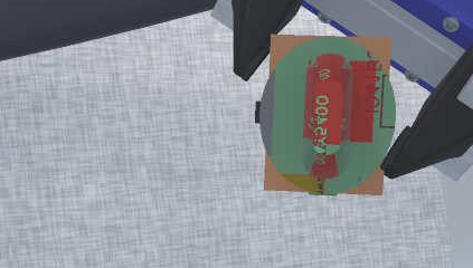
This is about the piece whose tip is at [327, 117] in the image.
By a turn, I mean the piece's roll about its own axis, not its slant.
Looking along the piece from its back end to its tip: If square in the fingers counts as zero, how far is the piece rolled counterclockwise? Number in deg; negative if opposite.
-32
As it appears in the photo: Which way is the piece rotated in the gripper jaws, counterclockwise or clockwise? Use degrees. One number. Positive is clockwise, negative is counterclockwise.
-32
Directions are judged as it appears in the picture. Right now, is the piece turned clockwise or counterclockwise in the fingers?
Counterclockwise
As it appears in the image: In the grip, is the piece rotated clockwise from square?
No
